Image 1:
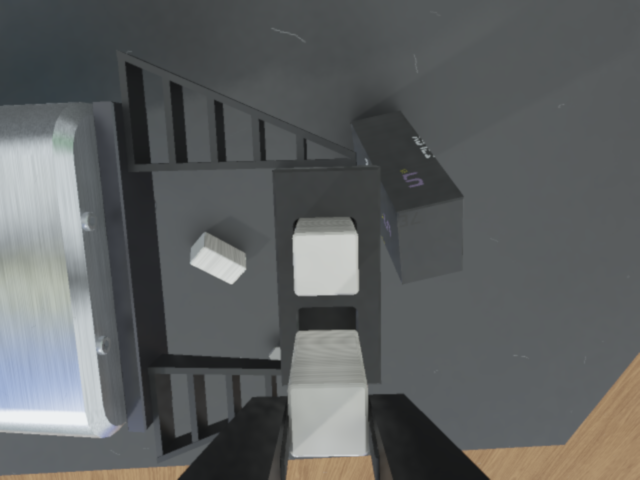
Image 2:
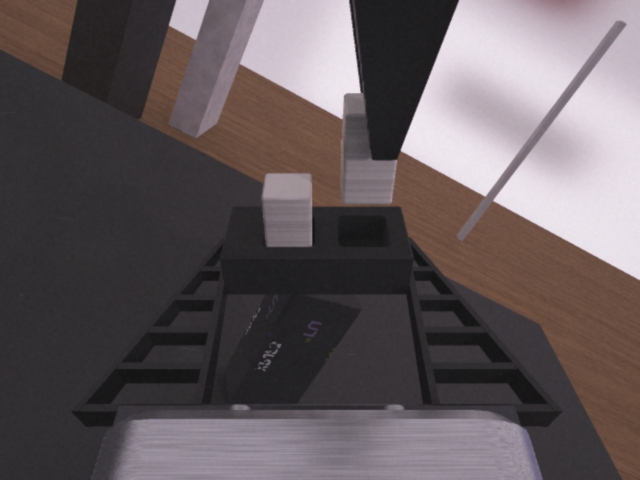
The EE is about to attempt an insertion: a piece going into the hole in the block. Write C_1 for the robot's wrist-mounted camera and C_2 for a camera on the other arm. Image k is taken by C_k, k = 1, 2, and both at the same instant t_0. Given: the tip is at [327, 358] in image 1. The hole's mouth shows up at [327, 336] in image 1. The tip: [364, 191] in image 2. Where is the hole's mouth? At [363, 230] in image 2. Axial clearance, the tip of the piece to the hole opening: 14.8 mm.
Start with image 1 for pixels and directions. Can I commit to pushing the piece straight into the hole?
Yes. It's lined up and straight, so slide it straight in.
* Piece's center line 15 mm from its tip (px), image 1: [328, 389]
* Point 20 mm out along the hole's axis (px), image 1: [328, 369]
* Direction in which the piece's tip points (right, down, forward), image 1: [0.02, -0.19, 0.98]
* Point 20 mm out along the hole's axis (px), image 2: [367, 176]
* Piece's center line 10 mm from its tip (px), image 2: [367, 162]
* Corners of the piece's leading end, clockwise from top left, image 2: [341, 180], [384, 180], [389, 204], [343, 204]
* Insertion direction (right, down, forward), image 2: [0.00, 0.76, 0.65]
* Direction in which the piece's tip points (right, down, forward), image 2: [0.00, 0.76, 0.65]
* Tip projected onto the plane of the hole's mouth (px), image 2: [361, 231]
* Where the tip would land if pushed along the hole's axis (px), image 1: [326, 334]

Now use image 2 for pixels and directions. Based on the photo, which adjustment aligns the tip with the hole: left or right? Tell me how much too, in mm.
0.4 mm right
